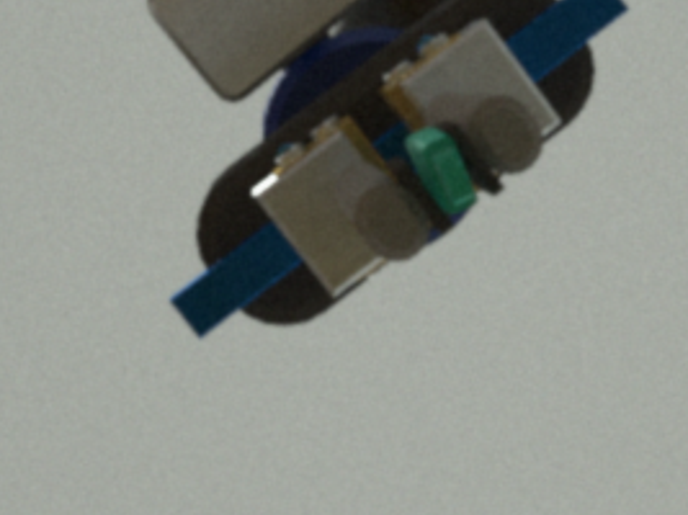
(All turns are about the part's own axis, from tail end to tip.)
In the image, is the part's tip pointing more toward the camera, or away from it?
toward
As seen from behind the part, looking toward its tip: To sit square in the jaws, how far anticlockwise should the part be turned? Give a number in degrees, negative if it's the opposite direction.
-14
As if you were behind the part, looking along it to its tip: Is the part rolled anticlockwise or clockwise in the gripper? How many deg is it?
anticlockwise, 14 degrees
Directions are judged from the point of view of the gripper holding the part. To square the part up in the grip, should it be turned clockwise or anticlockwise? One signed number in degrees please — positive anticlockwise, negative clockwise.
-14
